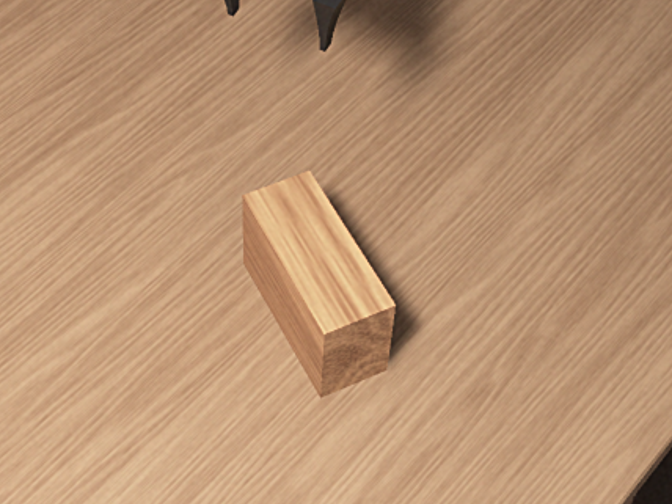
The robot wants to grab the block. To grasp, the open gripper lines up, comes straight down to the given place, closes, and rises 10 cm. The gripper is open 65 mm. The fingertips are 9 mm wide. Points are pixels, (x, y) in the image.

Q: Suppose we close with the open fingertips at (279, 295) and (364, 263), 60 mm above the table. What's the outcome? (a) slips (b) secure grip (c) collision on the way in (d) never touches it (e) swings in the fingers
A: b
